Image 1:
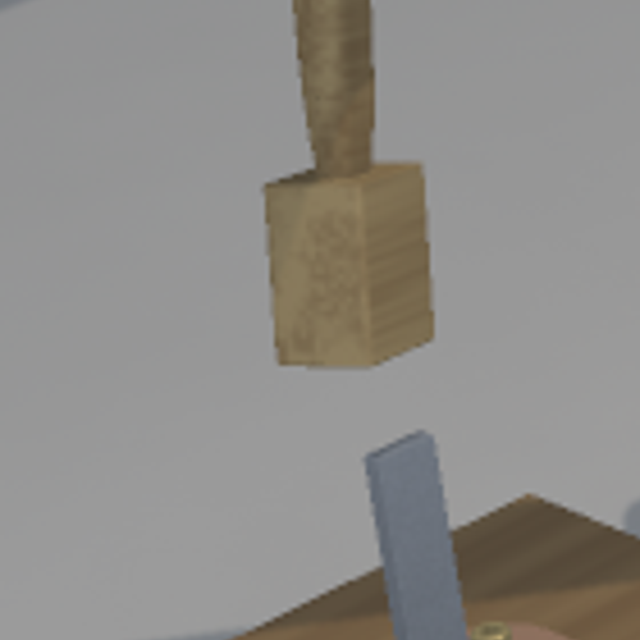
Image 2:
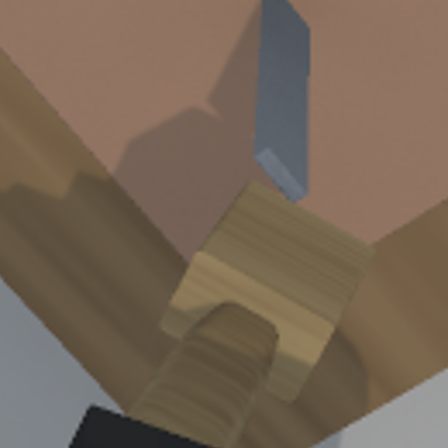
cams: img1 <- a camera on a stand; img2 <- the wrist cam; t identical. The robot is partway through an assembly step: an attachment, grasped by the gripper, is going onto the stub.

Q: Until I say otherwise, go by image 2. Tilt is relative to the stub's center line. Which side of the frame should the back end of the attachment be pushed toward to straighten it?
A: Right

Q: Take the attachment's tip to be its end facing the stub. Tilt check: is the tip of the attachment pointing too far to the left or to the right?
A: right

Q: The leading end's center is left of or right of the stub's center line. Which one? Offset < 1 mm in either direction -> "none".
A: right

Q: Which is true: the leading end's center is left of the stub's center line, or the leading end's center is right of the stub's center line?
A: right

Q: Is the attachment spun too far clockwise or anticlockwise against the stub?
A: anticlockwise

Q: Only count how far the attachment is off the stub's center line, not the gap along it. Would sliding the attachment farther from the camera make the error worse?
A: Yes

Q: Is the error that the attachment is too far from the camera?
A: Yes

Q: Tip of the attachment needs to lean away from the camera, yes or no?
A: No
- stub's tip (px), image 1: (398, 443)
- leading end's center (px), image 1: (356, 353)
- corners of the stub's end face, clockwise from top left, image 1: (369, 453), (419, 429), (427, 433), (377, 456)
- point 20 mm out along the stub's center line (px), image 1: (366, 253)
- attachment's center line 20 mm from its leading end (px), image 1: (342, 142)
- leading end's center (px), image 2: (293, 250)
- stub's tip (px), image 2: (280, 178)
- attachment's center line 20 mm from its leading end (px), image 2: (236, 341)
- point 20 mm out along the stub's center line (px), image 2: (277, 279)
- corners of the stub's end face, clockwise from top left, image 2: (258, 160), (267, 154), (302, 195), (293, 201)
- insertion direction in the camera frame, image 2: [0.07, -0.48, 0.88]
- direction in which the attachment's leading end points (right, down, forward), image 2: [0.32, -0.38, 0.87]
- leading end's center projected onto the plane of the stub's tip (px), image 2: (294, 197)
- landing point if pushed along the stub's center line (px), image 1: (374, 453)

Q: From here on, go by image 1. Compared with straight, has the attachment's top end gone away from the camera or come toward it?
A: Away

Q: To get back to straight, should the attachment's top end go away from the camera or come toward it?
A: Toward
